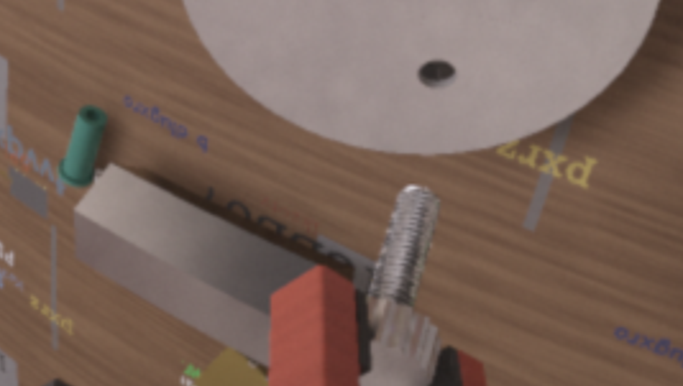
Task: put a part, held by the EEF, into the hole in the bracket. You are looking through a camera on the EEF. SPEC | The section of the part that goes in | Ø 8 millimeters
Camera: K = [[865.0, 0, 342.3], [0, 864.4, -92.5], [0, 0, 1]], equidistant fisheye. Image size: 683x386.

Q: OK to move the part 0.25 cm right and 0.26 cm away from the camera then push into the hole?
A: Not yet. Swing the part's rear end 9 deg right and 2 deg away from the camera, pivoting on its tip. Then make that move, and slide it straight in.
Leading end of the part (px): (419, 200)
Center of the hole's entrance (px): (437, 74)
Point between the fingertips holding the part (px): (383, 334)
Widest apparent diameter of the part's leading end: 43 px
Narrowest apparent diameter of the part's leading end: 27 px
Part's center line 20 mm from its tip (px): (394, 288)
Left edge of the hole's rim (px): (417, 74)
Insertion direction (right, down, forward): [0.10, -0.53, 0.84]
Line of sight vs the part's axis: 50 deg
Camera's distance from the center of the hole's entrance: 18.4 cm
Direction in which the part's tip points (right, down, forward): [0.27, -0.48, 0.84]
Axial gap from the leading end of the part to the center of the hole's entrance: 3.64 cm
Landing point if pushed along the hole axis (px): (425, 65)
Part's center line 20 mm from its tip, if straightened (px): (414, 293)
